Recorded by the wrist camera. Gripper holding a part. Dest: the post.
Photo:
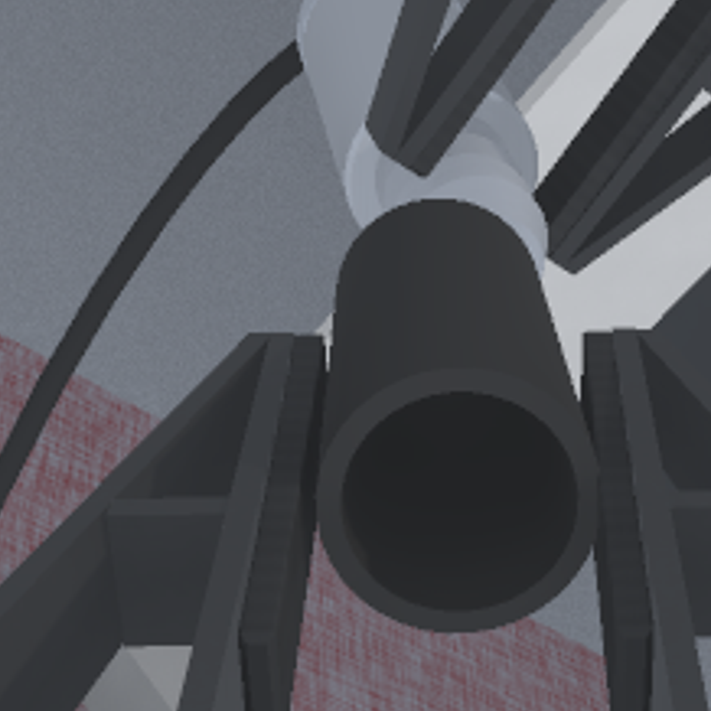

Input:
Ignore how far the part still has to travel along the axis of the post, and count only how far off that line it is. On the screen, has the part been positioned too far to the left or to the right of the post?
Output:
It has been positioned too far to the left.
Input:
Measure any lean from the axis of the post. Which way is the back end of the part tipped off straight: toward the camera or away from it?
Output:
The back end is tipped toward the camera.
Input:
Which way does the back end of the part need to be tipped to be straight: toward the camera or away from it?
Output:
The back end needs to be tipped away from the camera.
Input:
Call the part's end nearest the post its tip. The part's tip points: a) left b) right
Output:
b
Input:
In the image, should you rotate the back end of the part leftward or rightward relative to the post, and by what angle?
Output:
Rightward, 4°
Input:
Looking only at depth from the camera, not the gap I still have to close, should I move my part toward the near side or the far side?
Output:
Toward the far side.
